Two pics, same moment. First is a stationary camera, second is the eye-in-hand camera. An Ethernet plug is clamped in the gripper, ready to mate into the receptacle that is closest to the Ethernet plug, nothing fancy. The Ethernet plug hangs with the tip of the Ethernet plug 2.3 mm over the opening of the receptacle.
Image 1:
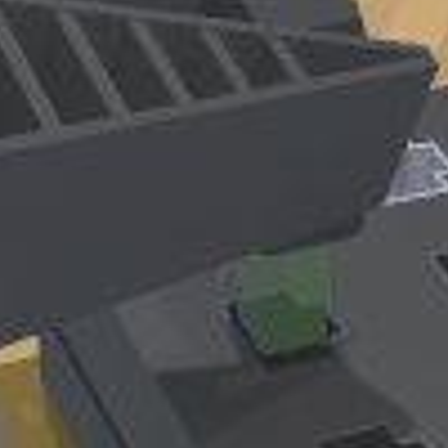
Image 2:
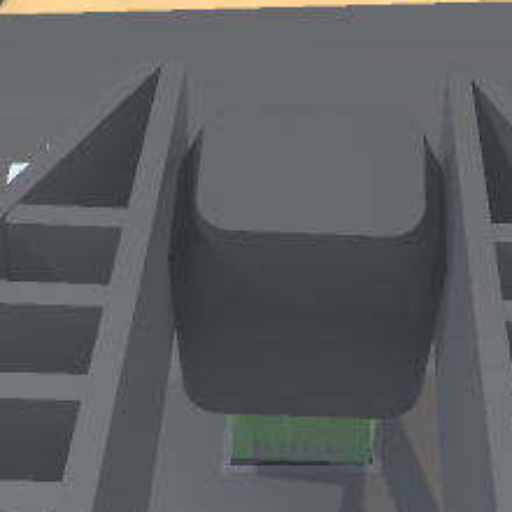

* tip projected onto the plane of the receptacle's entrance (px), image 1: (272, 332)
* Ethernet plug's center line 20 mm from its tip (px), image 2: (306, 310)
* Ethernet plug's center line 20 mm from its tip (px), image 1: (279, 153)
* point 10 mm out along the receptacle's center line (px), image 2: (291, 373)
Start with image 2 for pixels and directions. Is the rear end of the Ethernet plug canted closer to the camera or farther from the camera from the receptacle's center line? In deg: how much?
2° closer
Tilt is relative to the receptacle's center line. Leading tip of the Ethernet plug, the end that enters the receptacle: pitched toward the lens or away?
Away
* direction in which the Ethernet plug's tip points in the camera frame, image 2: [-0.06, 0.64, 0.76]
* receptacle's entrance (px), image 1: (279, 330)
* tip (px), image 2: (300, 422)
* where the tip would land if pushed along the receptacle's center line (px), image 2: (303, 433)
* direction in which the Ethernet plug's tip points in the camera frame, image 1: [-0.10, 0.75, 0.66]
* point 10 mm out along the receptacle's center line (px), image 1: (279, 247)
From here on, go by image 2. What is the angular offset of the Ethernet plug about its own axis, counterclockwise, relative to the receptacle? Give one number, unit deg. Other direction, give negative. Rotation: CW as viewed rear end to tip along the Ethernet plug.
0
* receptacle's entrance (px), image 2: (303, 425)
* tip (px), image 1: (272, 313)
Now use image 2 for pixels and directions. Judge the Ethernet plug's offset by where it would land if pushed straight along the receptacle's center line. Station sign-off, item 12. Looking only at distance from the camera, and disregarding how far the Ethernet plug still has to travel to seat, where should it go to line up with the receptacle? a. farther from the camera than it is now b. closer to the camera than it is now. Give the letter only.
a
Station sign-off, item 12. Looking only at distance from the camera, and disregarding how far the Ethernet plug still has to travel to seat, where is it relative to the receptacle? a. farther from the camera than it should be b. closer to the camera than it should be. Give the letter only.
b
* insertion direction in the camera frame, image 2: [0.05, 0.65, 0.76]
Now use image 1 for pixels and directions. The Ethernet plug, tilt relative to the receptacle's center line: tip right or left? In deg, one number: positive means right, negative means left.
-2
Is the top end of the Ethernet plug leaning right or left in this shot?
Right.
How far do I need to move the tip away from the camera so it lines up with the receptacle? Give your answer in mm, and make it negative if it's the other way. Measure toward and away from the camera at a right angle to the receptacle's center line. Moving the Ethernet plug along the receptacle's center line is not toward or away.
0.3
